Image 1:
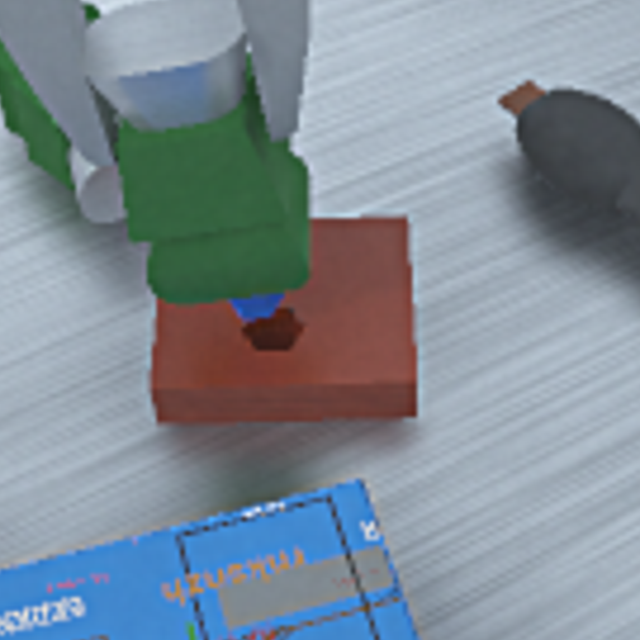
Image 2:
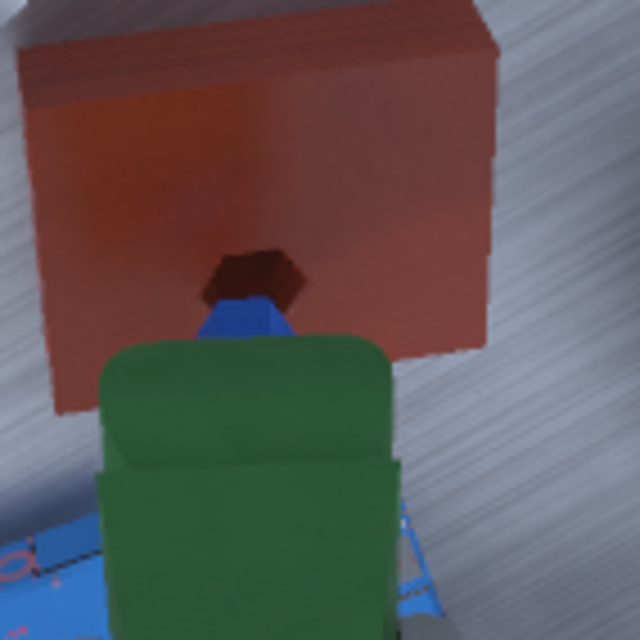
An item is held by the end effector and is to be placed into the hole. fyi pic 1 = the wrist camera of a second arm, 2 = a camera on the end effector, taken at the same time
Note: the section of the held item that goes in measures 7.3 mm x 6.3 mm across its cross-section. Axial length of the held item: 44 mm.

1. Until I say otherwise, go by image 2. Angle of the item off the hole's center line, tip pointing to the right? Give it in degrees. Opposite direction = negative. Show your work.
Tip at [245, 330]
20 mm back along its center line: [251, 537]
If it were straight, that would be at [303, 534]
The difference has a component of 50.9 px to the left
At about 15.76 px/mm, that's 50.9 / 15.76 = 3.2 mm
Its back end leans asin(3.2 / 20) = 9° that way, so its tip points to the right
So: 9
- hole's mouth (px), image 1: [272, 327]
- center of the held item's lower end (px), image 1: [257, 300]
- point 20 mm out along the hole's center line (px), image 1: [262, 222]
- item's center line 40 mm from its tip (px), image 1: [170, 62]
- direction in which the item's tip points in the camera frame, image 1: [0.10, 0.59, 0.80]
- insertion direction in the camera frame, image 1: [-0.06, 0.59, 0.80]
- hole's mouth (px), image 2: [254, 291]
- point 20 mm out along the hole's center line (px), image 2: [311, 483]
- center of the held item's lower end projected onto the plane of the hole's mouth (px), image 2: [232, 288]
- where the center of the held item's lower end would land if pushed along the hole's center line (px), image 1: [260, 324]
